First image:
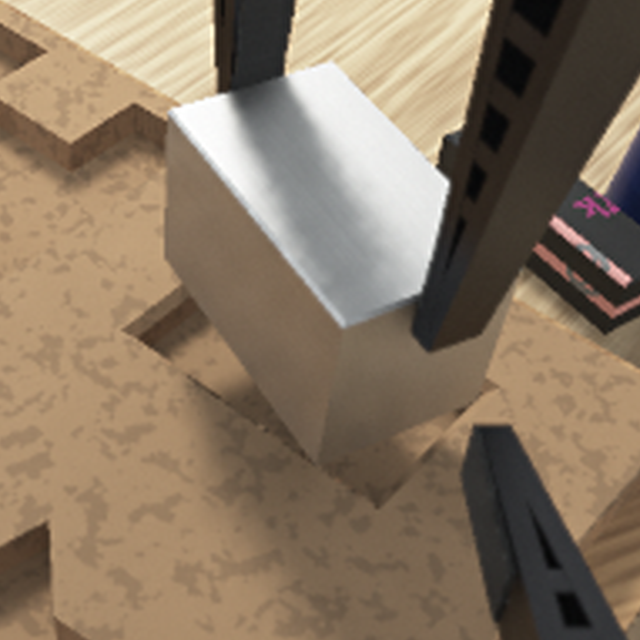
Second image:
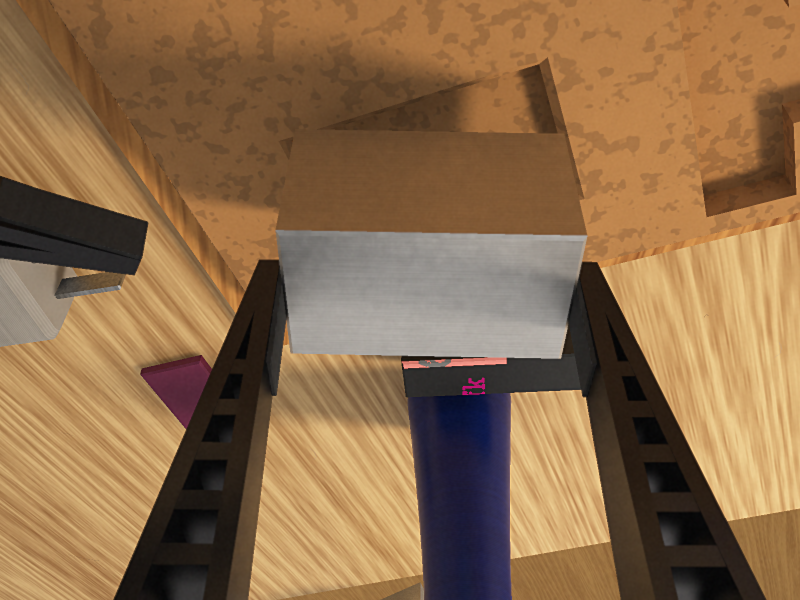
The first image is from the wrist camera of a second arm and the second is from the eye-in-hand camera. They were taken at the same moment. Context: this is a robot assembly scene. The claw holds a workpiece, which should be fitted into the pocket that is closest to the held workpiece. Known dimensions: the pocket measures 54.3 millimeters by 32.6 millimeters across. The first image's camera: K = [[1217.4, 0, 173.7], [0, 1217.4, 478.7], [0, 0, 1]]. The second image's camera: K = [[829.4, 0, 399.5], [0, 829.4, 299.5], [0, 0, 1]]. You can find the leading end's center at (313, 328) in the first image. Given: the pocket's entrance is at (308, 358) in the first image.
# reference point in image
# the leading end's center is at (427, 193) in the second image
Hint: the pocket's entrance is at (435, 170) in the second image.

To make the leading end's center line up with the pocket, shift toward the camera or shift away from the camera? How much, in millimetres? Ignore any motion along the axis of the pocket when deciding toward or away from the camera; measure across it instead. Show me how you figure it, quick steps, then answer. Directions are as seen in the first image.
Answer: The first image: leading end at (313, 328), pocket at (308, 358)
The second image: leading end at (427, 193), pocket at (435, 170)
Let g be the gap along the axis, d the offset away from the first image's camera, and s the offset to the right in the first image
s ≈ 0.0 mm
In the first image it looks 5.1 mm out along the axis: 0.68 g + 0.73 d = 5.1
In the second image it looks -1.9 mm across the axis (right is positive): 0.75 d - 0.66 s = -1.9
Solving: g = 10.2 mm, d = -2.5 mm
Answer: Away, 2.5 mm
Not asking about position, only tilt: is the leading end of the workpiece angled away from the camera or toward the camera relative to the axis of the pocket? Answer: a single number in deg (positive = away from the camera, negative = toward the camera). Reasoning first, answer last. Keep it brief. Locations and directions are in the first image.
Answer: If it were straight, the workpiece would be seen about 44° from end-on
It's seen about 44° from end-on
Its back end leans 44 - 44 = 0°
Answer: 0
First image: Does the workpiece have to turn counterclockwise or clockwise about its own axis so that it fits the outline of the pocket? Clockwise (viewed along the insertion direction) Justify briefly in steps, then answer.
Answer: Across its leading end, its midline runs from (238, 356) to (385, 301)
Matched to the pocket, that would run from (258, 375) to (364, 284)
So it's rolled about 21° clockwise
Answer: Counterclockwise
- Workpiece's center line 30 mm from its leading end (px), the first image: (335, 191)
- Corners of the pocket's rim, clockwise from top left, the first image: (135, 330), (250, 241), (485, 387), (375, 496)
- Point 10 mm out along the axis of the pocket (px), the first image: (314, 319)
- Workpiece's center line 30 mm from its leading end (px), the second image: (428, 292)
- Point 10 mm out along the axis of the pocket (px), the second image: (436, 198)
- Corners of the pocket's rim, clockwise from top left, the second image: (290, 146), (540, 68), (573, 194), (349, 254)
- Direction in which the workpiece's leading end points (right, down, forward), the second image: [0.02, -0.70, 0.72]
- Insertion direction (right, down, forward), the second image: [0.02, -0.70, 0.72]
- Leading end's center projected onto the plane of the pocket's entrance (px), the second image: (426, 164)
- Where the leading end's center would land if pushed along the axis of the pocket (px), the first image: (306, 368)
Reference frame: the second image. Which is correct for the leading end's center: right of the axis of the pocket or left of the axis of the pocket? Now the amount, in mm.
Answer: Left, 1.9 mm
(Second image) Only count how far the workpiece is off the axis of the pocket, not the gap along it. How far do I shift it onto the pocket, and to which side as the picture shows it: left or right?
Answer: 1.9 mm to the right
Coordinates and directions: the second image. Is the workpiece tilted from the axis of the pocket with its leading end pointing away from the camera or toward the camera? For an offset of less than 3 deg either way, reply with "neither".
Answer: neither
